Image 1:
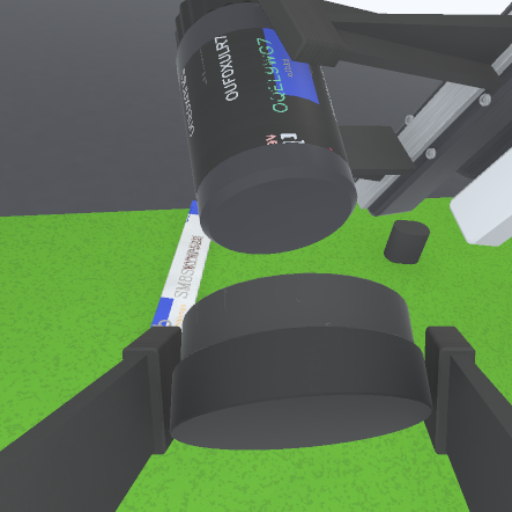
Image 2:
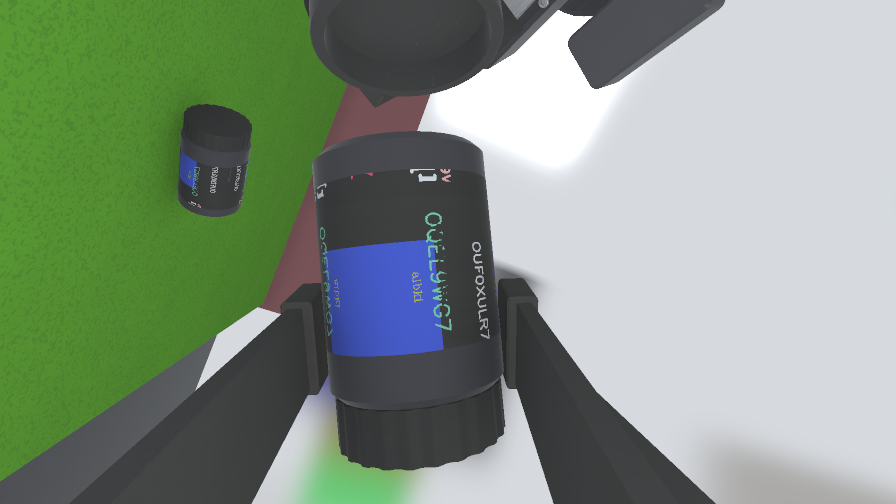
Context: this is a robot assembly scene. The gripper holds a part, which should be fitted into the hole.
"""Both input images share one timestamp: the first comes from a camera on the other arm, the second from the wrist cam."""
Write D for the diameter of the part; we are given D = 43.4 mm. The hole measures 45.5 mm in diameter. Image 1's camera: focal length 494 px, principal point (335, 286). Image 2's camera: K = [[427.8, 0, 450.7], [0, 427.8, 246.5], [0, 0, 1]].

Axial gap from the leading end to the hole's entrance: 32.6 mm

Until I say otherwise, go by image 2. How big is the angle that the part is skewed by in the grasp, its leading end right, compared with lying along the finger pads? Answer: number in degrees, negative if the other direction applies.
-4
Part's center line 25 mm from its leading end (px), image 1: (266, 146)
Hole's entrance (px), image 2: (409, 44)
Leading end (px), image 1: (282, 220)

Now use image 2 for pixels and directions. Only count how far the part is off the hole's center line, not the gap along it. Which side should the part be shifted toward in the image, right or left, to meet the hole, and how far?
Right, 5.3 mm

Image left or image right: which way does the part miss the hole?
Image left

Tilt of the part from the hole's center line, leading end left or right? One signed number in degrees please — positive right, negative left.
0
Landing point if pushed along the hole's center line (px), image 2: (390, 45)
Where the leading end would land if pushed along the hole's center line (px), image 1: (288, 332)
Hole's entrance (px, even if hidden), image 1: (297, 324)
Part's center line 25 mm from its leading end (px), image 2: (407, 251)

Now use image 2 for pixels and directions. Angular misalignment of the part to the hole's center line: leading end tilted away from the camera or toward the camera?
Toward

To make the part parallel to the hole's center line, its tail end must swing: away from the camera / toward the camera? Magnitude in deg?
Toward, 9°
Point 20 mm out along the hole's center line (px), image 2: (415, 110)
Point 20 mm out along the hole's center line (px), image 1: (292, 251)

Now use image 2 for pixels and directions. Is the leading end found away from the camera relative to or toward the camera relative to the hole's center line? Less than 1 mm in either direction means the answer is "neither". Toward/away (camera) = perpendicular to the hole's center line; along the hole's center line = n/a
neither
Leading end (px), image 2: (399, 155)
